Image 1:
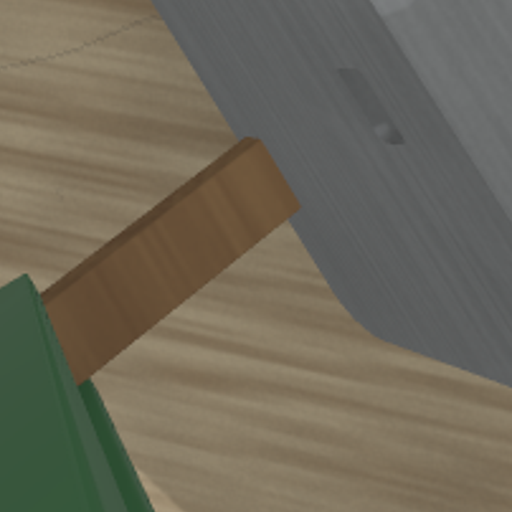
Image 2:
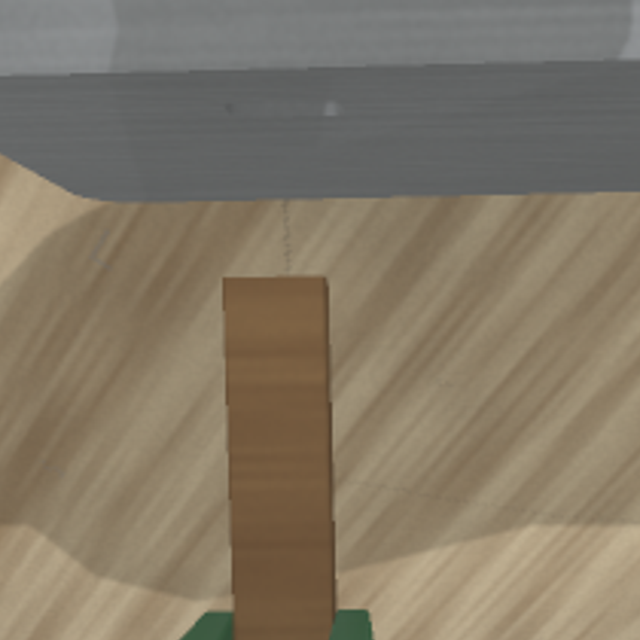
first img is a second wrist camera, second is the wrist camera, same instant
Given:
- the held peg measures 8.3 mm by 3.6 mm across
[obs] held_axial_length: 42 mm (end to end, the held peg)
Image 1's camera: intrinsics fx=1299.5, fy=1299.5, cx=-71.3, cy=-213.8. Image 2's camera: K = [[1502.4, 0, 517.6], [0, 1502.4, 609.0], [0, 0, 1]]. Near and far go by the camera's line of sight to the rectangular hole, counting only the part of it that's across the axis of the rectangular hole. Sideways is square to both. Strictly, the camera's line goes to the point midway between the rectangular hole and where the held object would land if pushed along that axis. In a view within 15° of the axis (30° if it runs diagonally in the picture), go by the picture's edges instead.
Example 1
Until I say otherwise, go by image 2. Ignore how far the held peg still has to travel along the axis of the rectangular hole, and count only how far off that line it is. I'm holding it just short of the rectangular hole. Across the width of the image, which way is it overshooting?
To the left.
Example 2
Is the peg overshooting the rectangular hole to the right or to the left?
left
